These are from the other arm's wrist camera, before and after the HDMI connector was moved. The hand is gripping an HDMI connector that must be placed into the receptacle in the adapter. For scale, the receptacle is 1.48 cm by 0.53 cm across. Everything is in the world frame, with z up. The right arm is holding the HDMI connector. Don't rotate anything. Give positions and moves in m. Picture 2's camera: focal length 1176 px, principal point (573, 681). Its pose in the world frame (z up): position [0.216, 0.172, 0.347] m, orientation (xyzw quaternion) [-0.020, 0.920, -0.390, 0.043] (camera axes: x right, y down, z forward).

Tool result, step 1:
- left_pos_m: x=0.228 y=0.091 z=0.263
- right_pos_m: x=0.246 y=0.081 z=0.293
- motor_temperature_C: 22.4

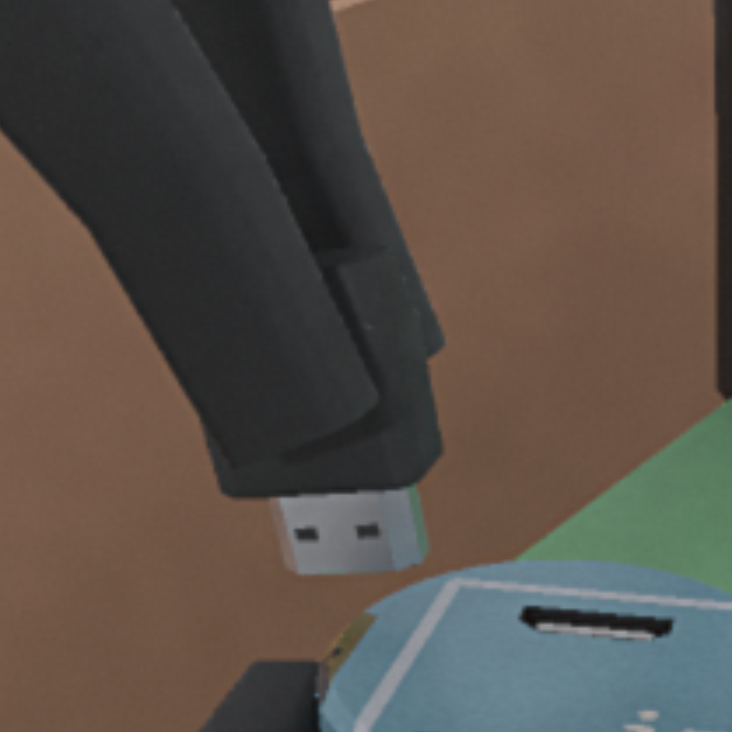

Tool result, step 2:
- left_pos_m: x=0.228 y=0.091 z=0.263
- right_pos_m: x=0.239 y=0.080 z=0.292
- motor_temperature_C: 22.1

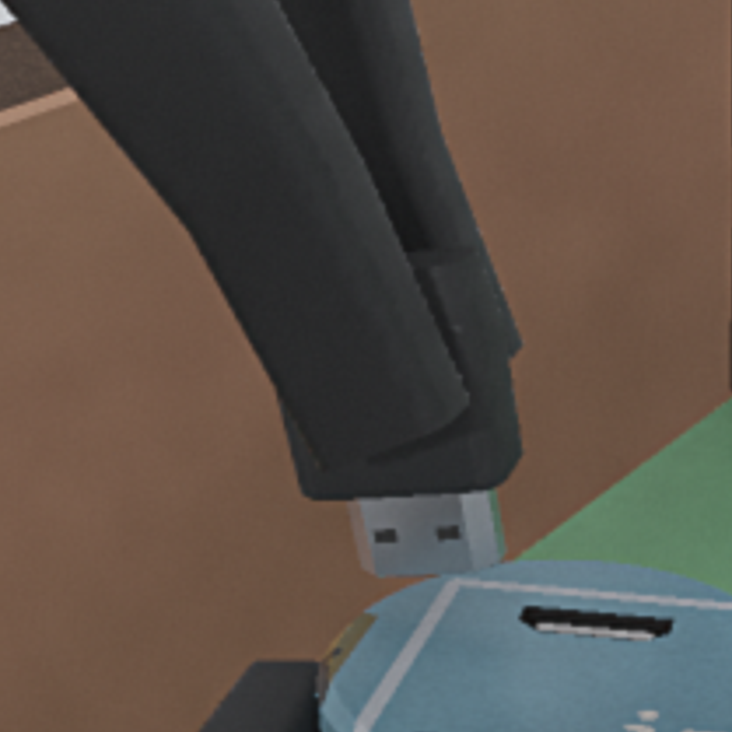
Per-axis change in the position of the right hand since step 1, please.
x=-0.007 y=-0.001 z=-0.001
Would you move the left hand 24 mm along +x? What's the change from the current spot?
x=0.024 y=0.000 z=0.000
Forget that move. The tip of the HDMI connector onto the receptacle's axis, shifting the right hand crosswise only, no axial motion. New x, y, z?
x=0.223 y=0.083 z=0.292
